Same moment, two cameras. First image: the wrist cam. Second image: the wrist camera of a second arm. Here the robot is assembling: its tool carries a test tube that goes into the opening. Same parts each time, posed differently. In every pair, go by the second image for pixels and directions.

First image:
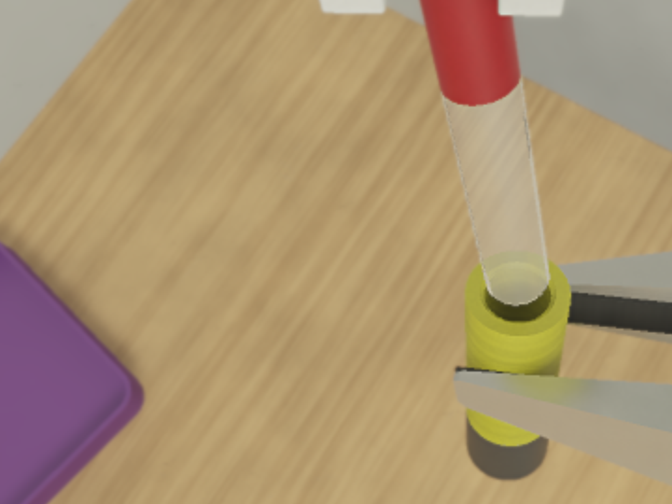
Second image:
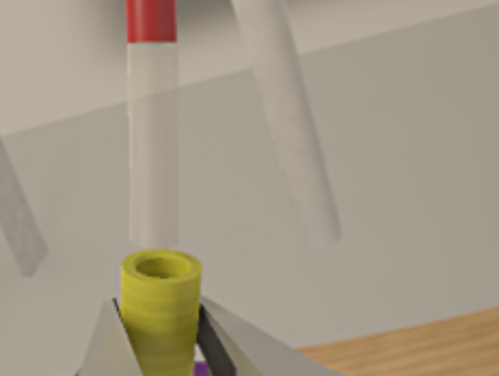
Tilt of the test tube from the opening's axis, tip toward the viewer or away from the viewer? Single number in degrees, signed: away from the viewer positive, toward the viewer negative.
-9
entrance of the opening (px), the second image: [162, 265]

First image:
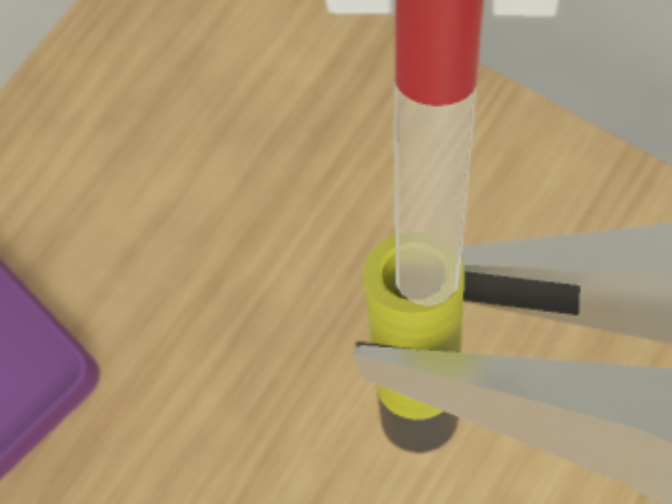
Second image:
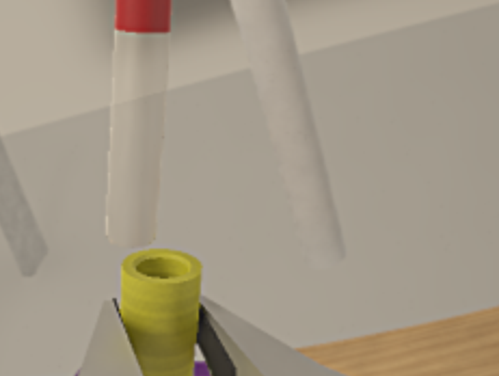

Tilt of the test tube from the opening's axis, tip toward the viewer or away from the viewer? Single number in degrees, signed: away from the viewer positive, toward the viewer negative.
+1
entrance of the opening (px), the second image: [162, 265]

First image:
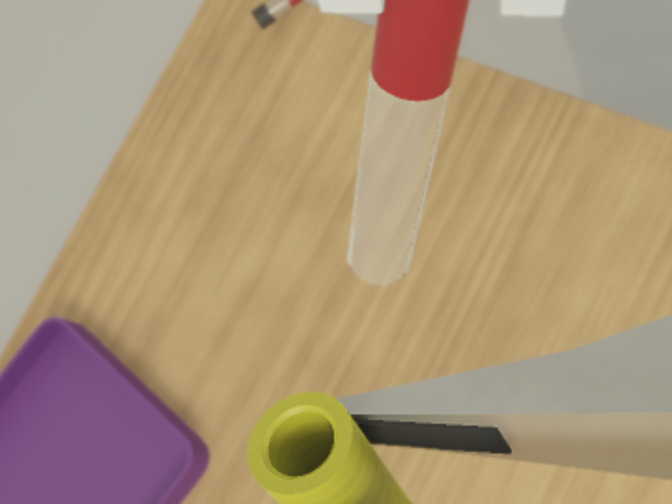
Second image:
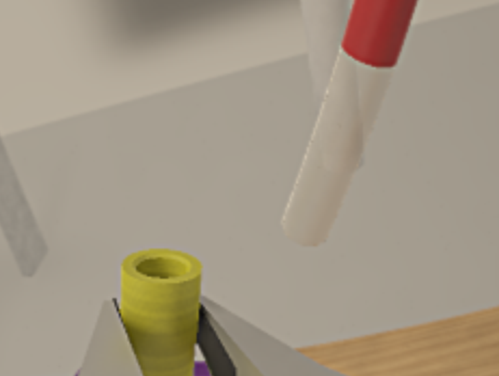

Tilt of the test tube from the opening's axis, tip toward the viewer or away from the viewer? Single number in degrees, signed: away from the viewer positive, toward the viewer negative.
+20
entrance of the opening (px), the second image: [162, 265]
